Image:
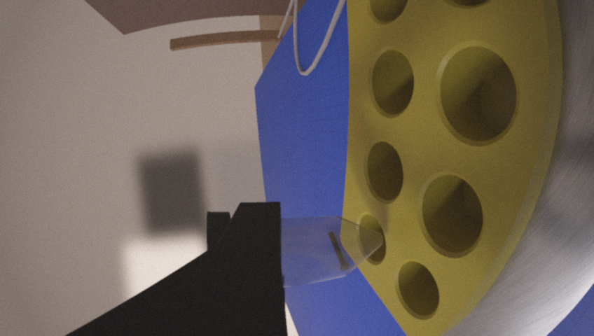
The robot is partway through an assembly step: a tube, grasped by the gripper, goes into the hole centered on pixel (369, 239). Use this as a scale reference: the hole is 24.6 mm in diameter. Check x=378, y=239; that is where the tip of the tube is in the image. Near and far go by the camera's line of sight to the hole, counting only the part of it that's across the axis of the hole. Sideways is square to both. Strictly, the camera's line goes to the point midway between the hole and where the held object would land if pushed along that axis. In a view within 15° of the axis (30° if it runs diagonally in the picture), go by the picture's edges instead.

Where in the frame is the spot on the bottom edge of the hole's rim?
x=376, y=262
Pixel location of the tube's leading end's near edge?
x=383, y=237
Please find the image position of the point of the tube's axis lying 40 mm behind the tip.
x=287, y=252
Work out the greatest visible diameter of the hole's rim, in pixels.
49 px
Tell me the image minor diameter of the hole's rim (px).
25 px
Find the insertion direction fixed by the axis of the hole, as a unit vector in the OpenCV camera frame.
[0.96, -0.13, 0.24]
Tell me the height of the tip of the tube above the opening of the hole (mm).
4.3 mm
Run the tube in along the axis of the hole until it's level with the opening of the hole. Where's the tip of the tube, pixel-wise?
x=386, y=236
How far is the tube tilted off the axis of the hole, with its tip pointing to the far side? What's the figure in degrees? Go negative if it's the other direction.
10
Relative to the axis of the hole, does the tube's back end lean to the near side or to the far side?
Near side
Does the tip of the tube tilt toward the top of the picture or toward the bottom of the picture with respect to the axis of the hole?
Down
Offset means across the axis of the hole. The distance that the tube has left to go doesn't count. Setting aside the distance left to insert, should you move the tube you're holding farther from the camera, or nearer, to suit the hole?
Farther
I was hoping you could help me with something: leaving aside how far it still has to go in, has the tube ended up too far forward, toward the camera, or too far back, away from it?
forward
